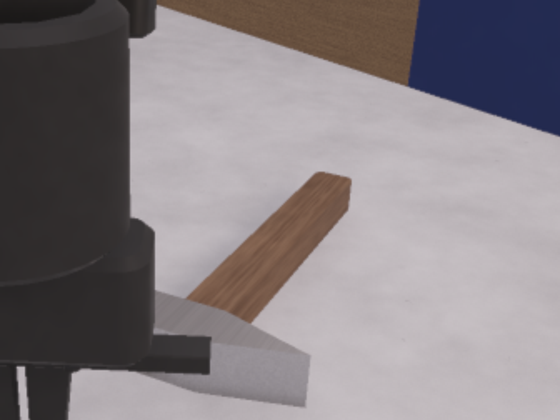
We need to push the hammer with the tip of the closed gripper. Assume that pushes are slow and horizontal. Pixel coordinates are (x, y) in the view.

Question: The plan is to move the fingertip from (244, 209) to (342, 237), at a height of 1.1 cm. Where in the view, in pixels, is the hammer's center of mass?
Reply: (189, 328)

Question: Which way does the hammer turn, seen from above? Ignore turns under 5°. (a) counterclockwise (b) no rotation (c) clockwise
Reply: c
